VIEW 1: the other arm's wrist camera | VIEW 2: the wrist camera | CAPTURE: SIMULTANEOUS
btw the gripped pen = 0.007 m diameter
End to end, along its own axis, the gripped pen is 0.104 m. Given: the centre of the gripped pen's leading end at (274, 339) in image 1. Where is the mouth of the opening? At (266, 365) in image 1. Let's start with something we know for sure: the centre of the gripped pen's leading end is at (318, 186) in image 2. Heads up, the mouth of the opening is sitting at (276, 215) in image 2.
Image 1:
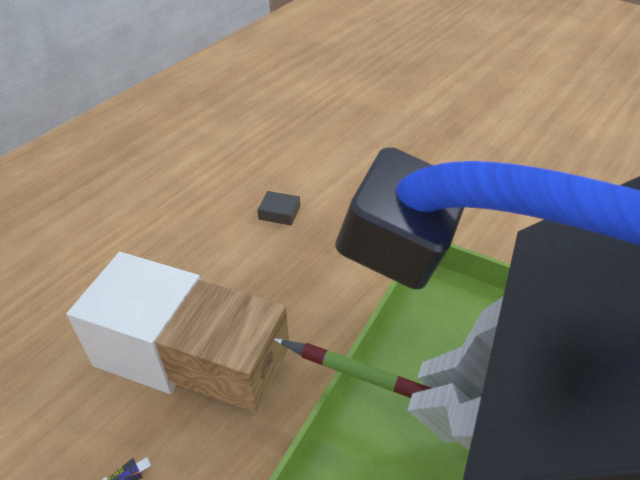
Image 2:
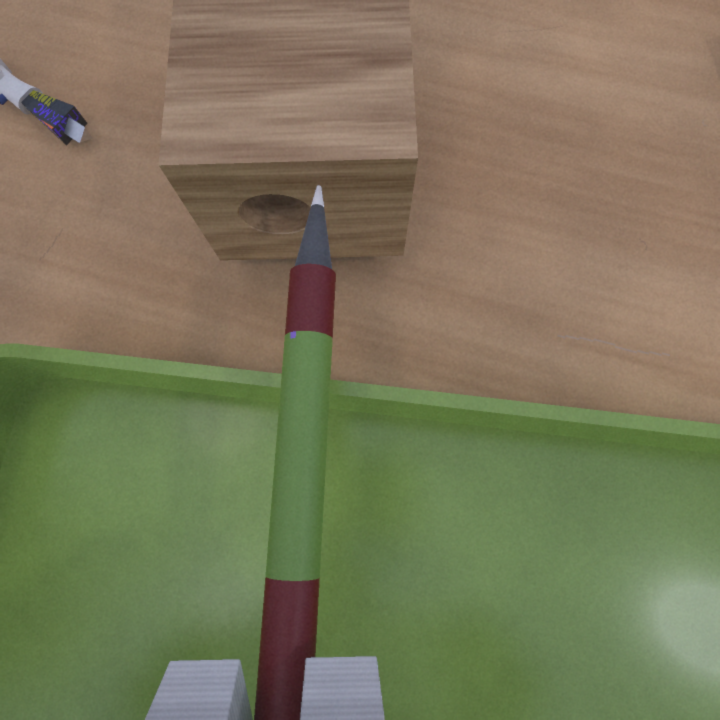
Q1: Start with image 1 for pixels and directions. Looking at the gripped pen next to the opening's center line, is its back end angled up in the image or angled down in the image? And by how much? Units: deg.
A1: 3 degrees down
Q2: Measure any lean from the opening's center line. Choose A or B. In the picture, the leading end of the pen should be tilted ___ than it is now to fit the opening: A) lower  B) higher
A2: A
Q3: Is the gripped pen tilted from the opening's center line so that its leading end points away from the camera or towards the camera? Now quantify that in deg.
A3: 2 degrees away
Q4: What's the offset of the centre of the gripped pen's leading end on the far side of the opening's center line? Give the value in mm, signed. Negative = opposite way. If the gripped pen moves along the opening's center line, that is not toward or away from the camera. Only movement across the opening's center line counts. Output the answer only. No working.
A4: -3.9
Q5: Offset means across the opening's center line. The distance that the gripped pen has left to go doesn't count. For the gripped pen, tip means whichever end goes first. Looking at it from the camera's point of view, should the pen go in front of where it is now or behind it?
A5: behind
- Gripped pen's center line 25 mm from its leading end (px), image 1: (324, 357)
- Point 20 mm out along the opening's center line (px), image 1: (307, 378)
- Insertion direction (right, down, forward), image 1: [-0.93, -0.24, 0.27]
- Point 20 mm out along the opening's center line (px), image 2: (274, 321)
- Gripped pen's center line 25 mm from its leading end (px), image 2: (309, 335)
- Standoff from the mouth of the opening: 0.6 mm
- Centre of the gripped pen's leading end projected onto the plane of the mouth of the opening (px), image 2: (318, 183)
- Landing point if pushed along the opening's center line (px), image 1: (273, 338)
